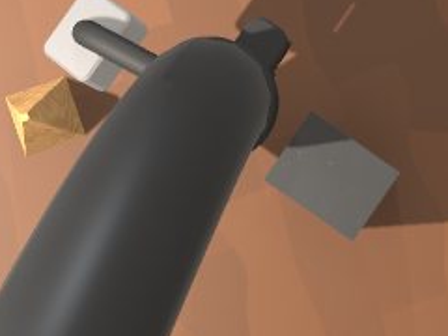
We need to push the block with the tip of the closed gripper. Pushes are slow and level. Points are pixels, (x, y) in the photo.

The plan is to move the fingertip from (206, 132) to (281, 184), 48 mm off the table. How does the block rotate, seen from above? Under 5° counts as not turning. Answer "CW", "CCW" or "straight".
CCW
